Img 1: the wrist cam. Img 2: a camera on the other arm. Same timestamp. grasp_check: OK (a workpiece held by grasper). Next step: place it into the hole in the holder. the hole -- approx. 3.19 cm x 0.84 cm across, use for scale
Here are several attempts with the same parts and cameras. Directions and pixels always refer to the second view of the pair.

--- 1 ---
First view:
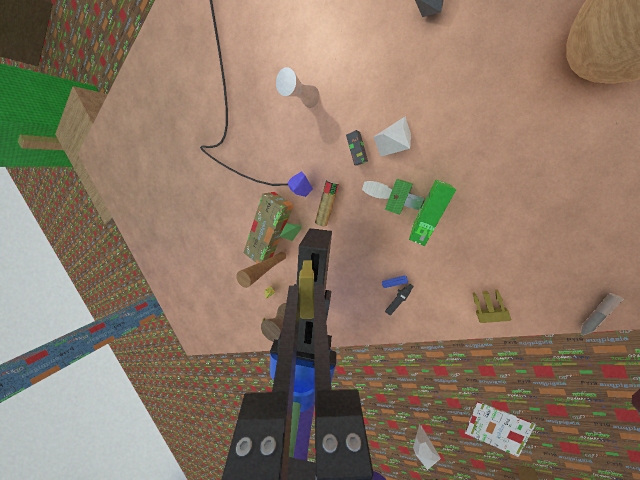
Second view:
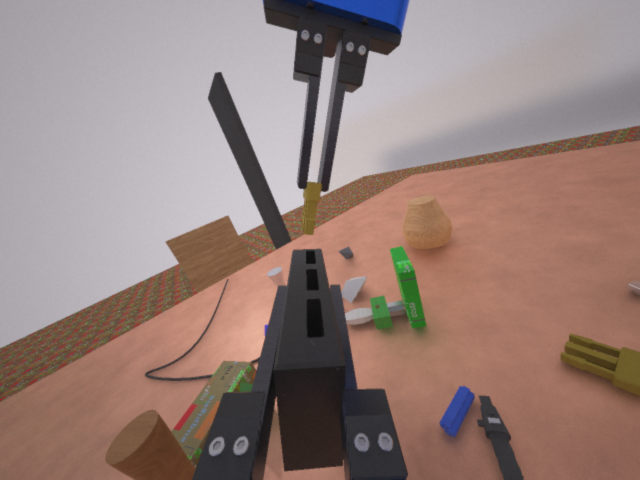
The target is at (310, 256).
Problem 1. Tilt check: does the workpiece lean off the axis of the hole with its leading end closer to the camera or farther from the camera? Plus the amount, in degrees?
4.4 degrees closer

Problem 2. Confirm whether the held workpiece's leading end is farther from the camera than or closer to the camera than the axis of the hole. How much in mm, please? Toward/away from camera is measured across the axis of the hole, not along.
3.3 mm farther

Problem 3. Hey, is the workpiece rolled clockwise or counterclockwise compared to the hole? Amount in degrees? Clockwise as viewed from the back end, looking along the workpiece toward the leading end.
5.7 degrees counterclockwise

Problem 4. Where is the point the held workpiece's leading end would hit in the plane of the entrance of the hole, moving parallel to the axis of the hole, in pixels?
(307, 255)

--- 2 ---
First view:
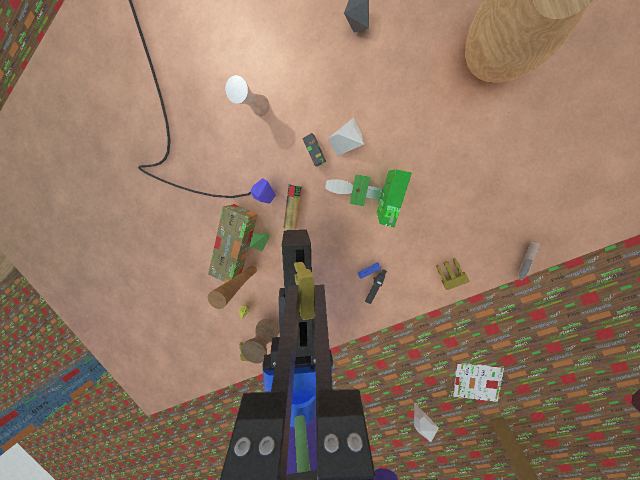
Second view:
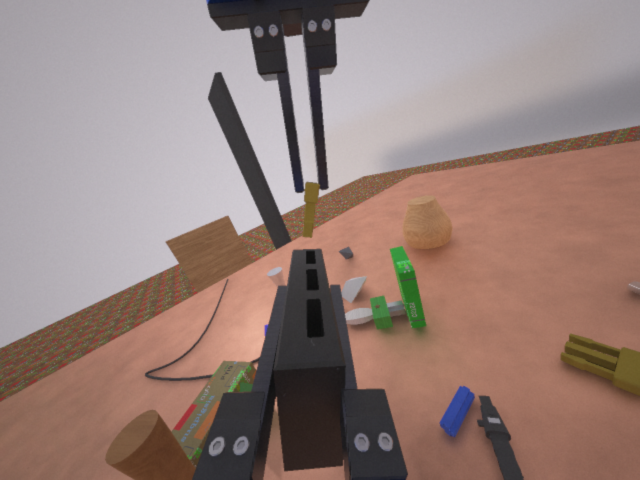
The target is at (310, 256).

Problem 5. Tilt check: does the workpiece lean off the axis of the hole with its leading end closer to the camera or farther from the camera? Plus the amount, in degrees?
1.8 degrees closer

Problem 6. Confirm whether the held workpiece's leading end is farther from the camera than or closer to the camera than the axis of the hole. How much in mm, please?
3.0 mm closer

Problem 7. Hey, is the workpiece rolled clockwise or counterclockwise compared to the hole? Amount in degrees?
0.4 degrees clockwise

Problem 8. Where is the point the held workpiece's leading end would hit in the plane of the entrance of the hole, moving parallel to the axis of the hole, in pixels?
(308, 258)

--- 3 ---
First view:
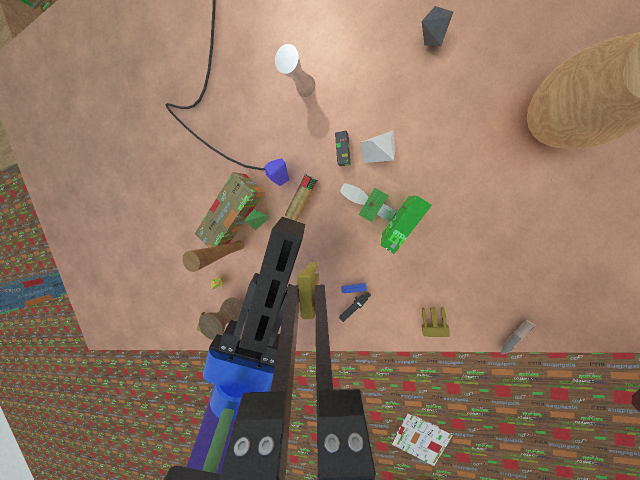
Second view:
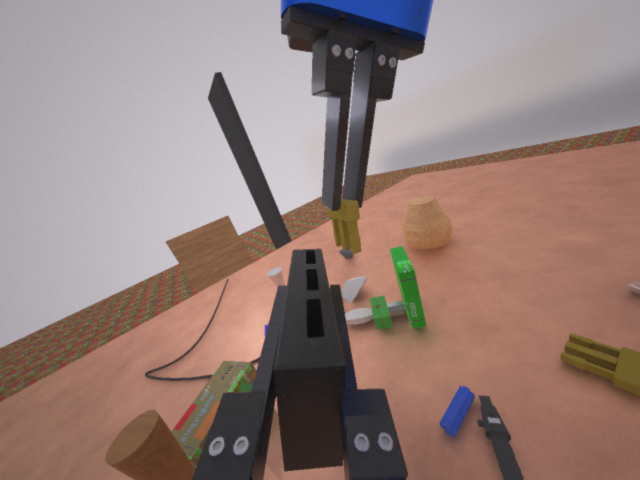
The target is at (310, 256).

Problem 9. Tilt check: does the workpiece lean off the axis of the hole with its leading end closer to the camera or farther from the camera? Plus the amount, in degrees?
1.5 degrees farther

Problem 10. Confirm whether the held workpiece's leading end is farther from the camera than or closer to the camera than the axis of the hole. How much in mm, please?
3.3 mm closer

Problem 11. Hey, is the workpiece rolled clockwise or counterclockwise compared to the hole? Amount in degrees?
23.1 degrees counterclockwise

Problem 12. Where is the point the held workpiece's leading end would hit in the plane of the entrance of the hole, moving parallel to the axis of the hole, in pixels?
(347, 258)

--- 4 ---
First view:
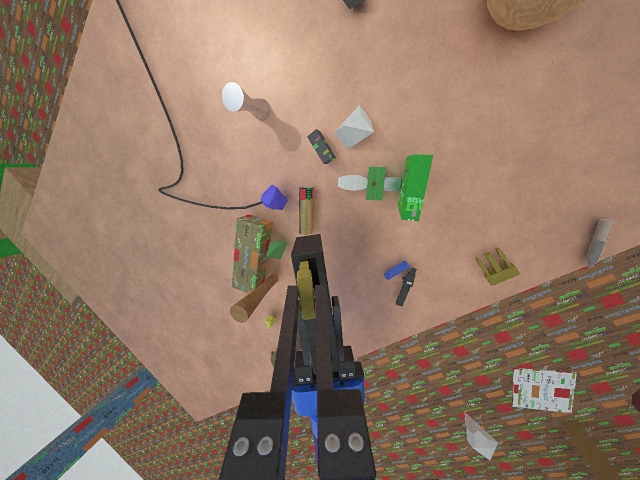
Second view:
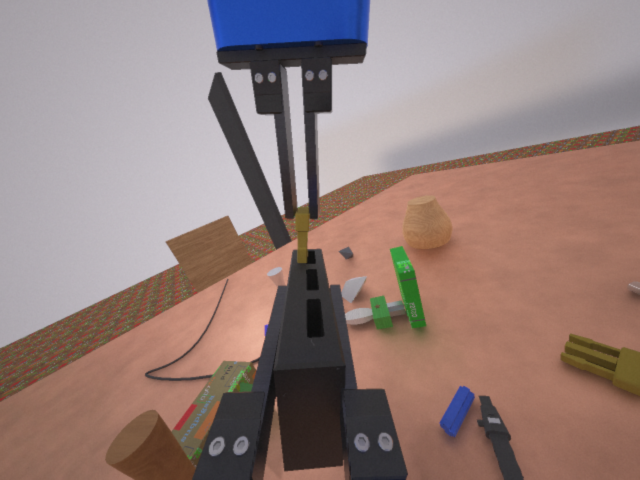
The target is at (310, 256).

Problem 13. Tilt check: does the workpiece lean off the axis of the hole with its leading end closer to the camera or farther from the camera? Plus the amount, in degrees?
0.6 degrees closer

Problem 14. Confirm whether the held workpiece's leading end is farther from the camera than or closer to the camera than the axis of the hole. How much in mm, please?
0.1 mm closer

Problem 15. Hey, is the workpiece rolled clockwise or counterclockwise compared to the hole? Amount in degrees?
1.9 degrees clockwise

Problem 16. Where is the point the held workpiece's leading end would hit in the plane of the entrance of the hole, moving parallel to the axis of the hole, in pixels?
(302, 257)
